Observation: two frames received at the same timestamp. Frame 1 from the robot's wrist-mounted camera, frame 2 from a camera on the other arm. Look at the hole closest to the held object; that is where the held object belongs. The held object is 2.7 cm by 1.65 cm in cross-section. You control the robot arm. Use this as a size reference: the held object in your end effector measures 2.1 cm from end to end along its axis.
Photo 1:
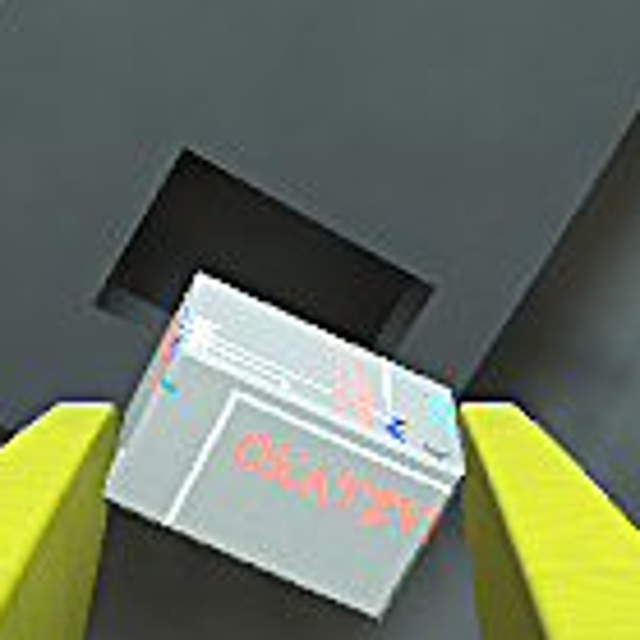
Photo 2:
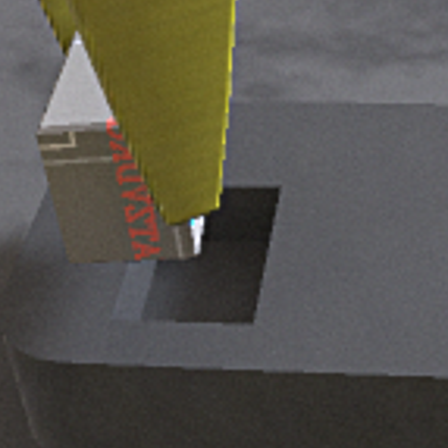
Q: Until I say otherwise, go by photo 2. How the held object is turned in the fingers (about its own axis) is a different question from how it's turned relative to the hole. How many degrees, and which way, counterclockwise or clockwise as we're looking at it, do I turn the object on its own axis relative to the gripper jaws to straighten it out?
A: 27 degrees counterclockwise
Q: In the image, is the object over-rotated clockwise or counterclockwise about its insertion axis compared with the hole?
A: counterclockwise
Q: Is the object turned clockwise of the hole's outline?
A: No.
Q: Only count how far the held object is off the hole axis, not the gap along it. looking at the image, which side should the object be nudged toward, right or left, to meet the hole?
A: right
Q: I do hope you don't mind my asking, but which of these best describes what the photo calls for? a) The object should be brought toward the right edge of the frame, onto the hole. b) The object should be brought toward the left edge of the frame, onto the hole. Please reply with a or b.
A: a
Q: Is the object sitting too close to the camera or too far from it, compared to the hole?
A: Too close
